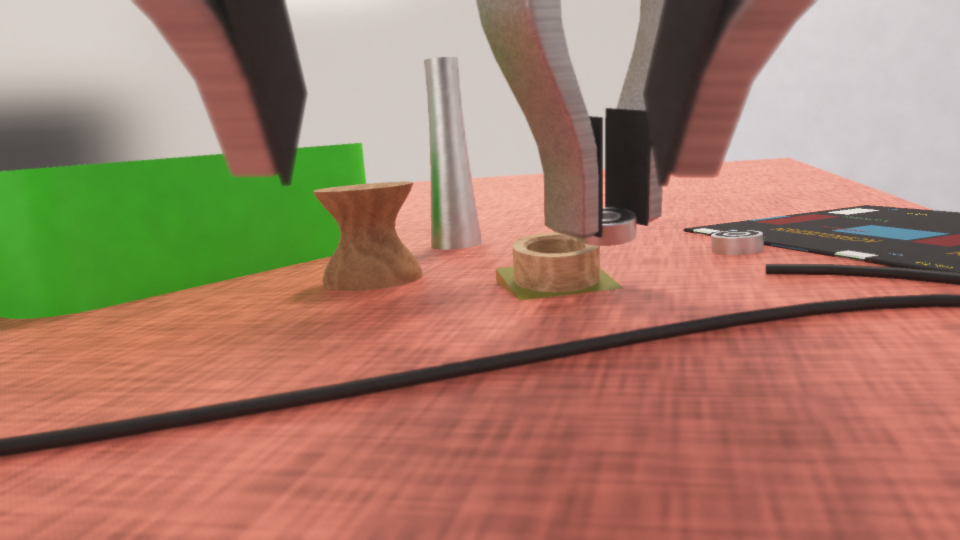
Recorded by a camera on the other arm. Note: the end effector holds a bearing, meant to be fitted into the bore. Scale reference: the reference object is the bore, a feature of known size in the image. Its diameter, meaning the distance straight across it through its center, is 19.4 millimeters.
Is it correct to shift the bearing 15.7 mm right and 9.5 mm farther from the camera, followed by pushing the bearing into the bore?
No. That move goes the wrong way. Swing the bearing's back end 3° farther from the camera, pivoting on its leading end. Shift the bearing 15.7 mm left and 9.5 mm farther from the camera. Then push it straight in.
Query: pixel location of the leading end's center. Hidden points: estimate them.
(605, 235)
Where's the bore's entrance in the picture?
(555, 243)
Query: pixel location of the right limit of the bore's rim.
(585, 243)
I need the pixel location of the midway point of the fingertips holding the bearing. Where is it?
(603, 226)
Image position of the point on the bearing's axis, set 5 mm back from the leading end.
(605, 220)
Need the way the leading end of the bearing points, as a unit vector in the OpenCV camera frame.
[0.07, 0.93, 0.36]
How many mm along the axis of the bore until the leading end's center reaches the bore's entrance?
5.1 mm
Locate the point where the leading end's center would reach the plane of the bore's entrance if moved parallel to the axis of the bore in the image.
(605, 251)
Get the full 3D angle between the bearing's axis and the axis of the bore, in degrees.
3
